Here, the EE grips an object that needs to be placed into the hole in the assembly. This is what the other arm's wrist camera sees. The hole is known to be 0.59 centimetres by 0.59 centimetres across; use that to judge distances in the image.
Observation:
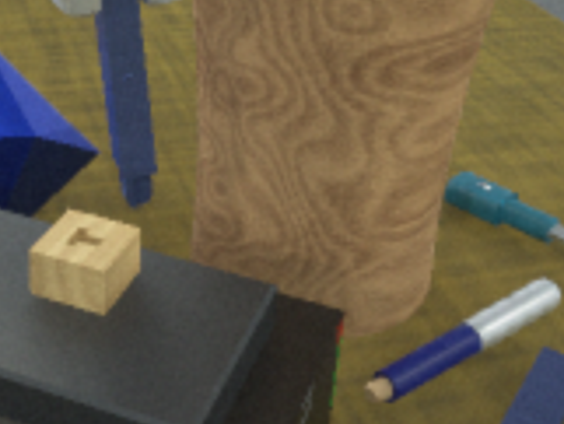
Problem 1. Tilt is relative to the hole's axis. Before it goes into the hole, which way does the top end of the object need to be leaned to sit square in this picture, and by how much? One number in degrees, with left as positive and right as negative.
-6.9°
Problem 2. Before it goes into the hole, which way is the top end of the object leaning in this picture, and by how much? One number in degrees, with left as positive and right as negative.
6.9°
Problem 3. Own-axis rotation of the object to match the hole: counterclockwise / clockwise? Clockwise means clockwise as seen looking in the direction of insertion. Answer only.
Clockwise
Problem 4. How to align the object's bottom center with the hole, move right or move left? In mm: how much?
9.9 mm left
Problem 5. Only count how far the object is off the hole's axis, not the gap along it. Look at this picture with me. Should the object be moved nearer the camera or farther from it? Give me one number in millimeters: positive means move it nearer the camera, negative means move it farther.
+11.6 mm
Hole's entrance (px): (86, 239)
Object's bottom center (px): (139, 203)
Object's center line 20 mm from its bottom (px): (128, 110)
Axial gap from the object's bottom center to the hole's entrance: 0.4 mm
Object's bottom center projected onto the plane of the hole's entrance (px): (139, 205)
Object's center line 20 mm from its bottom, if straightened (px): (141, 111)
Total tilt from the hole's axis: 7.3°
